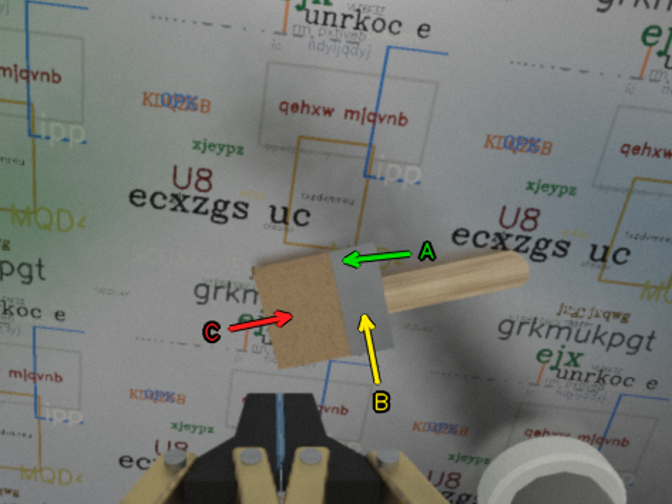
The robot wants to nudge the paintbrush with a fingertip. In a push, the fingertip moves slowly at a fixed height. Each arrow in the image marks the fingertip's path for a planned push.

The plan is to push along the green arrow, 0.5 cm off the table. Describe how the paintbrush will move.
It slides, and turns counterclockwise by about 20° (seen from above).

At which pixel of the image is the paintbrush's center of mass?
[364, 299]

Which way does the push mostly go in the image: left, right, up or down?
left
